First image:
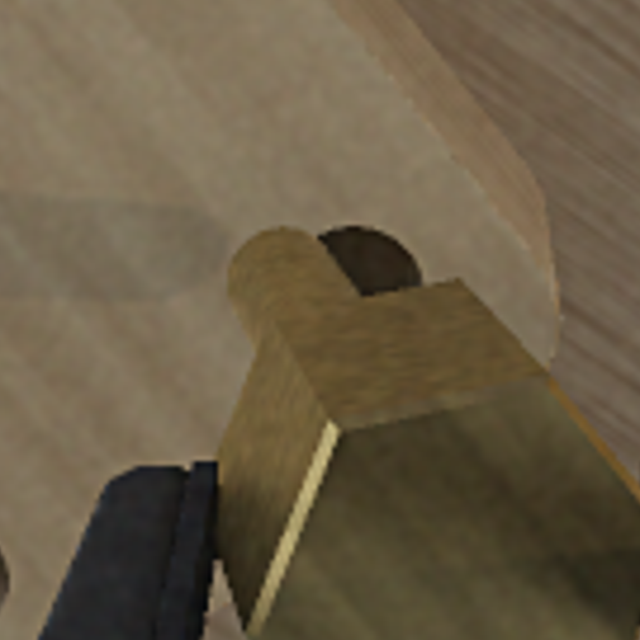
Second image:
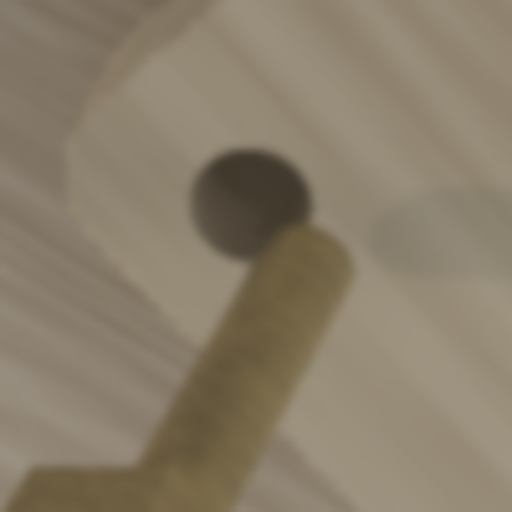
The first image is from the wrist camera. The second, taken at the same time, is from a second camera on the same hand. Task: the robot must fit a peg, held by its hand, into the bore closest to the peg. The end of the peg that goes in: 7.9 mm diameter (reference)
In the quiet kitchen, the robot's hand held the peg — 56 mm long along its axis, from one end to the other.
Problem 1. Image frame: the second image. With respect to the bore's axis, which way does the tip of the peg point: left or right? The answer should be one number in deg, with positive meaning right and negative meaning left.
9

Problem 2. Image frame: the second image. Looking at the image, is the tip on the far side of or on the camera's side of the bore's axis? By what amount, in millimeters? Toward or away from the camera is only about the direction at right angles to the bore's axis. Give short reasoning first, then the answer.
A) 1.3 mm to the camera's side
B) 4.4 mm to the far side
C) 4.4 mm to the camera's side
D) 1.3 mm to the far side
The second image: tip at (308, 265), bore at (250, 206)
The first image: tip at (281, 280), bore at (354, 291)
Let g be the gap along the axis, d the offset away from the second image's camera, and s the offset to the right in the second image
s ≈ 5.8 mm
In the second image it looks 3.2 mm out along the axis: 0.41 g + 0.91 d - 0.03 s = 3.2
In the first image it looks -0.3 mm out along the axis: 0.41 g - 0.88 d - 0.23 s = -0.3
Solving: g = 5.3 mm, d = 1.3 mm
Final answer: D

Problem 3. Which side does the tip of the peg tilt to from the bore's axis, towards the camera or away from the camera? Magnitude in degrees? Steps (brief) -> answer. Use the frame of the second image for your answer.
If it were straight, the peg would be seen about 25° from end-on
It's seen about 39° from end-on
Its rear end leans 39 - 25 = 14° away from the camera, so its tip points towards the camera
Final answer: 14° towards

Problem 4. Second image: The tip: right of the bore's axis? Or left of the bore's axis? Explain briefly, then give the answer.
Tip at (308, 265), bore at (250, 206)
Gap along the axis ≈ 5.2 mm
Pushed straight in, it lands at (314, 239)
Its miss has a component of 70.5 px right
Scale that way ≈ 12.12 px/mm
Offset = 70.5 / 12.12 = 5.8 mm
Final answer: right
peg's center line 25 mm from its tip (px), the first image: (345, 386)
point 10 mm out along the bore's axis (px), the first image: (349, 351)
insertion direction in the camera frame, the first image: [0.00, -0.22, 0.98]
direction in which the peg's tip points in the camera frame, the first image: [-0.22, -0.06, 0.97]
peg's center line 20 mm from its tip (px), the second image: (225, 413)
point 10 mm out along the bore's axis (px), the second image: (234, 256)
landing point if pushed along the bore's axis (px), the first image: (286, 251)

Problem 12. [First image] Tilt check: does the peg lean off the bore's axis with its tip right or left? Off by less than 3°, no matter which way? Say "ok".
left

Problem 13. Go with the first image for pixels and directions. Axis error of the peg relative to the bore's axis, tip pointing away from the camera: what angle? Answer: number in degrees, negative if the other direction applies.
11

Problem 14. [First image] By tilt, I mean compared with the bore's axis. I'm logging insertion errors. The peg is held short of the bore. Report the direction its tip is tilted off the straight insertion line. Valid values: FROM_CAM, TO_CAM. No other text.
FROM_CAM
